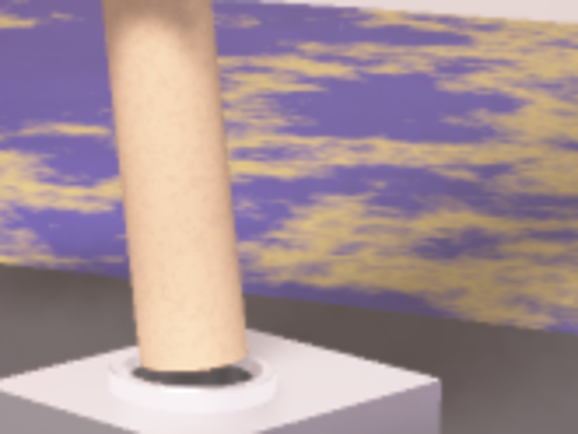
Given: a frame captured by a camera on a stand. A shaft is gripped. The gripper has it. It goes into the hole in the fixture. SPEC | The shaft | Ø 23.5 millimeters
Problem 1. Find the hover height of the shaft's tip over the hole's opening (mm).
2.6
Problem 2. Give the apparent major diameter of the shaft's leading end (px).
108
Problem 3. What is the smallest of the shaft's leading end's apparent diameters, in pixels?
27
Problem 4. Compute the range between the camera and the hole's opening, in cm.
66.1 cm
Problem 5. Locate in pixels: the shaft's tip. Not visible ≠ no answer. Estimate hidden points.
(194, 356)
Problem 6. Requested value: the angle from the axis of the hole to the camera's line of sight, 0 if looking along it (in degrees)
75
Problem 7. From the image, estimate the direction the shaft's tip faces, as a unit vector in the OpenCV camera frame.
[0.11, 0.99, 0.10]
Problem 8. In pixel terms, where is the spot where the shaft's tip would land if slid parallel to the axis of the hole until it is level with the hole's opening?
(193, 368)
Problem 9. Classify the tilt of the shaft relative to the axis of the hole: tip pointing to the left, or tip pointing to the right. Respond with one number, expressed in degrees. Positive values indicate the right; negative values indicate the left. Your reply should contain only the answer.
+7
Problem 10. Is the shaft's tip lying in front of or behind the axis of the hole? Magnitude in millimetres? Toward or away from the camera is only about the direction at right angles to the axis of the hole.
Can't tell exactly from this view: somewhere between 4.0 mm in front and 9.0 mm behind. I'd look again from closer, or from another side.
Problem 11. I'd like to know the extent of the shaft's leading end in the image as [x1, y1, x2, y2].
[140, 342, 247, 371]
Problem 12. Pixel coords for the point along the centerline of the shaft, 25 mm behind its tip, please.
(182, 244)
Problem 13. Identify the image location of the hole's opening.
(192, 367)
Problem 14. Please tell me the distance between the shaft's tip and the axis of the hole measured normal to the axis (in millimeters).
0.7
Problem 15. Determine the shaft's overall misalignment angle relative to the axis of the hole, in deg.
7
